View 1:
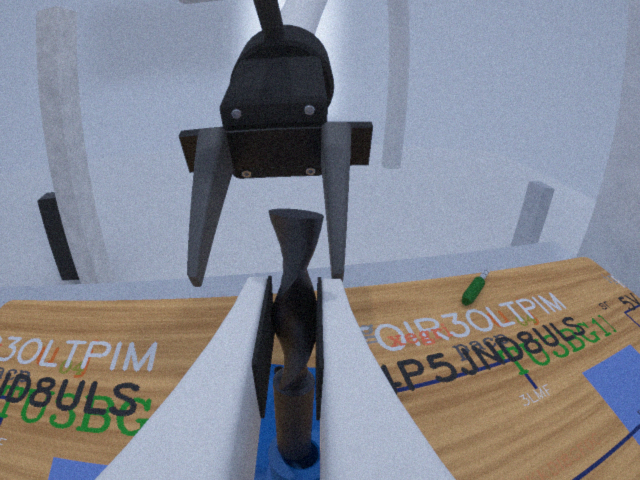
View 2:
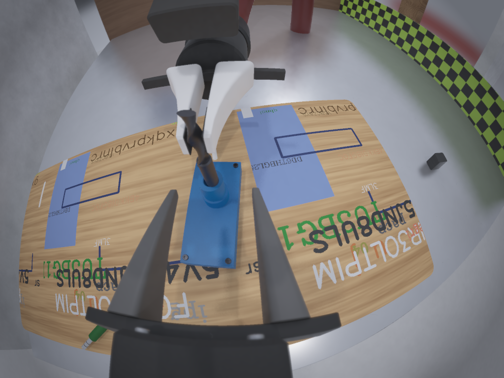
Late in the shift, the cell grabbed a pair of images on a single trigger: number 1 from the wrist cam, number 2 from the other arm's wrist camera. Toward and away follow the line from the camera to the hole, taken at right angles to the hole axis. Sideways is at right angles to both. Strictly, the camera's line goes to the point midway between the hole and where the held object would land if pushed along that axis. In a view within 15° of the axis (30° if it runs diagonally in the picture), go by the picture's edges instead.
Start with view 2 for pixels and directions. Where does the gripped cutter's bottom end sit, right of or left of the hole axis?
right
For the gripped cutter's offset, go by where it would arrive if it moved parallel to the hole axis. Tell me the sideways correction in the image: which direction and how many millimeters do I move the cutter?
Left, 1.6 mm
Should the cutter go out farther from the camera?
Yes
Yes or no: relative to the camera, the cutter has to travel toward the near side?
No
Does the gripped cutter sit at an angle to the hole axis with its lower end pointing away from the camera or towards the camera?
away
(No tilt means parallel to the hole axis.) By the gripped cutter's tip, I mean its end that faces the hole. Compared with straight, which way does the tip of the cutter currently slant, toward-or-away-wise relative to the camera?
Away from the camera
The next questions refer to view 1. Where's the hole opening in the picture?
(300, 453)
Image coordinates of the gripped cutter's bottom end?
(294, 447)
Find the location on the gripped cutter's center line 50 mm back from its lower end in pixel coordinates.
(293, 347)
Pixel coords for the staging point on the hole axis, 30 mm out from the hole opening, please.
(302, 409)
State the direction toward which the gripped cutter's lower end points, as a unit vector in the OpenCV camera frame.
[-0.04, 0.91, 0.40]
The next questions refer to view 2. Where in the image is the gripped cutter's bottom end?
(212, 181)
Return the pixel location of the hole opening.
(210, 180)
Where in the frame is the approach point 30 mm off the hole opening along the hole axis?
(203, 160)
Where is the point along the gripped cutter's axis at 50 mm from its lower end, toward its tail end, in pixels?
(200, 149)
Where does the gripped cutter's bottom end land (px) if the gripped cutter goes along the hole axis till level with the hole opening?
(212, 181)
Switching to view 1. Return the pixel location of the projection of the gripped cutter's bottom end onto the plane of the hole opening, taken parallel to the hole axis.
(294, 448)
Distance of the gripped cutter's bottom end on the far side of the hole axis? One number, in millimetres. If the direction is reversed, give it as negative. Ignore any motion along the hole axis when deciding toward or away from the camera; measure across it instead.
1.9
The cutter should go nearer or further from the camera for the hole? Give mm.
Nearer, 1.9 mm.
